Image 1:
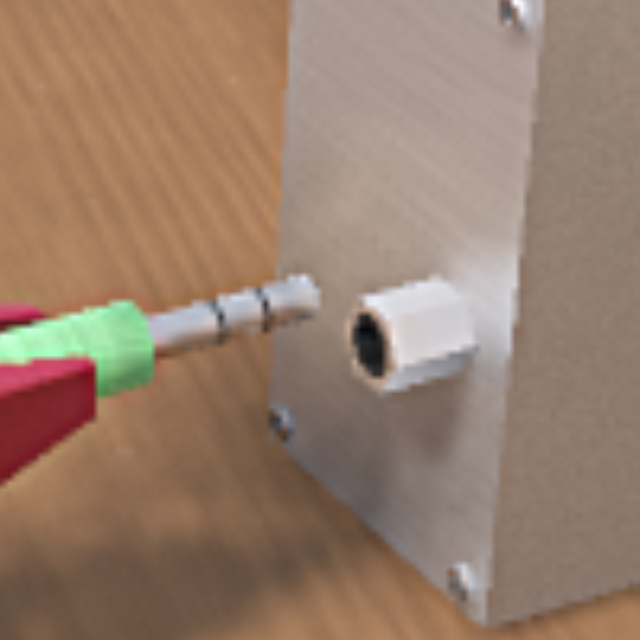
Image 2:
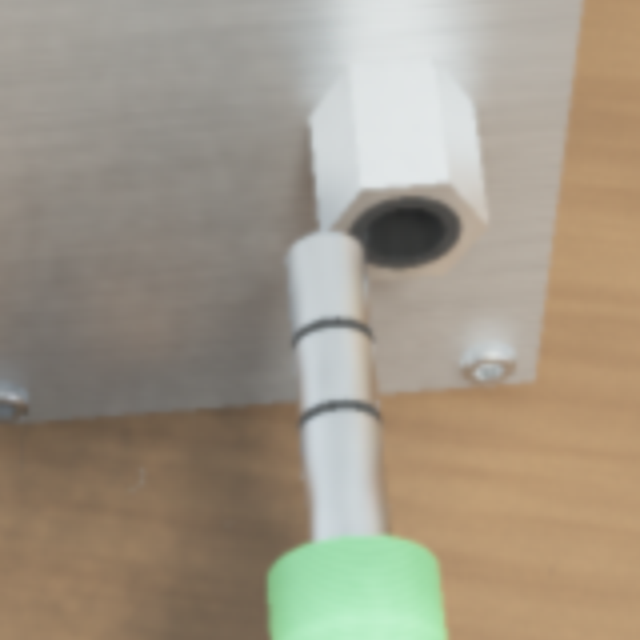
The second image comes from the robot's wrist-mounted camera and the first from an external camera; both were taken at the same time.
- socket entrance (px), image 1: (370, 346)
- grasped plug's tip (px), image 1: (313, 295)
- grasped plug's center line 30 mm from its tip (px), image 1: (133, 343)
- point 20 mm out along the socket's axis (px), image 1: (252, 378)
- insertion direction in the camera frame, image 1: [0.93, -0.27, 0.27]
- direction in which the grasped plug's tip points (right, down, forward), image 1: [0.93, -0.27, 0.27]
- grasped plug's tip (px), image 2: (324, 248)
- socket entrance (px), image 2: (404, 233)
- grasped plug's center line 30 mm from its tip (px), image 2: (353, 576)
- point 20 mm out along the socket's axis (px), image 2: (426, 432)
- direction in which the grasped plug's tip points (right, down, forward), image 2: [-0.07, -0.91, 0.41]
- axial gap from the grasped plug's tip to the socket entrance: 5.9 mm
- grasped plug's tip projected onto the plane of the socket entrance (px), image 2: (319, 190)
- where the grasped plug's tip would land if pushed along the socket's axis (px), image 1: (347, 286)
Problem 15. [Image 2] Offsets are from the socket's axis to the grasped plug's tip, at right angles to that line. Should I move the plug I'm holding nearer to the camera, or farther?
I should move it farther.
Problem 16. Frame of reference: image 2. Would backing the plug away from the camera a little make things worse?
No
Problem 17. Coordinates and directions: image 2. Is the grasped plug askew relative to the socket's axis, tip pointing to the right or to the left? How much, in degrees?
0.0 degrees
